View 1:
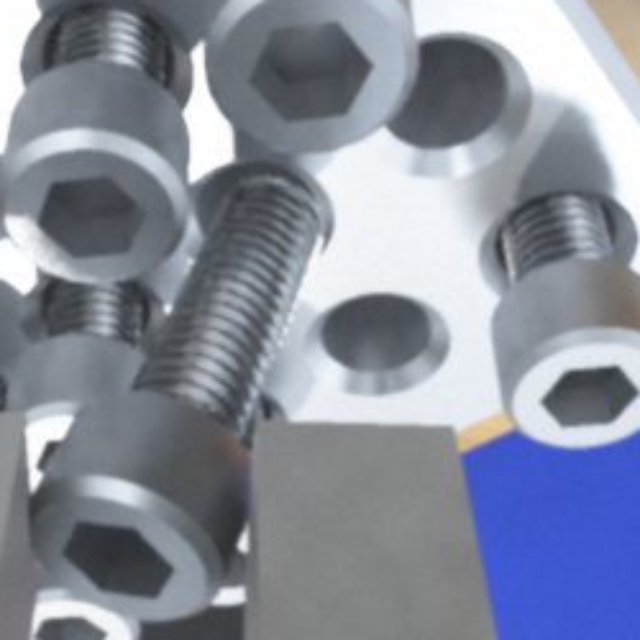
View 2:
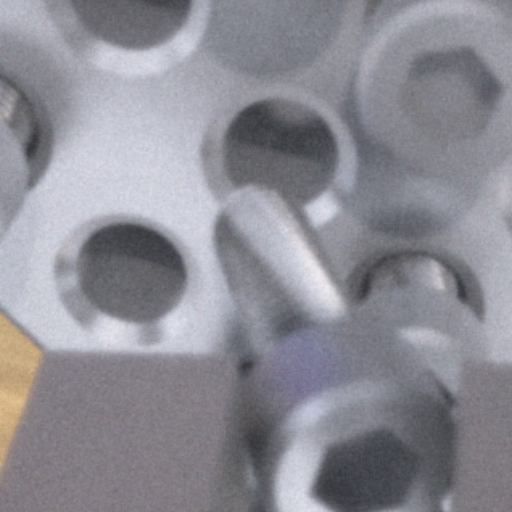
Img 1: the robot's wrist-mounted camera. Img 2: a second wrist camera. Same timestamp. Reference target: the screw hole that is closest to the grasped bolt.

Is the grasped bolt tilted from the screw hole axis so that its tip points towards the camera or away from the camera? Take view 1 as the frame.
Away
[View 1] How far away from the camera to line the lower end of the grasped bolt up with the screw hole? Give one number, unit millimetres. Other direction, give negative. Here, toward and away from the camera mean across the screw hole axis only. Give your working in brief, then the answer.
View 1: tip at [274, 218], screw hole at [254, 223]
View 2: tip at [259, 227], screw hole at [278, 162]
Let g be the gap along the axis, d the offset away from view 1's camera, and s the offset to the right in view 1
s ≈ 1.5 mm
In view 1 it looks -0.3 mm out along the axis: 0.64 g + 0.77 d - 0.01 s = -0.3
In view 2 it looks 5.4 mm out along the axis: 0.38 g - 0.88 d + 0.29 s = 5.4
Solving: g = 4.2 mm, d = -3.8 mm
So: +3.8
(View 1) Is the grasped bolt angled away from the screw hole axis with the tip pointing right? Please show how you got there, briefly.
Tip at [274, 218]
30 mm back along its center line: [139, 512]
If it were straight, that would be at [280, 543]
The difference has a component of 140.1 px left
At about 16.74 px/mm, that's 140.1 / 16.74 = 8.4 mm
Its back end leans asin(8.4 / 30) = 16° that way, so its tip points right
So: Yes
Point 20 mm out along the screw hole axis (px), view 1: [255, 412]
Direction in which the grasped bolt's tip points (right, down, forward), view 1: [0.30, -0.71, 0.64]
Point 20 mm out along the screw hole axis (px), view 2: [252, 271]
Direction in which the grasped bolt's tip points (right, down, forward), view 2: [-0.28, -0.54, 0.79]
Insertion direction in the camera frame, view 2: [0.00, -0.53, 0.85]
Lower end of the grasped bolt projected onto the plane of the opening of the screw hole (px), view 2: [264, 207]
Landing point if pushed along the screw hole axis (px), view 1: [274, 183]
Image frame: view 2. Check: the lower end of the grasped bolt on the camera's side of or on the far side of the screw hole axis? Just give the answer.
Far side
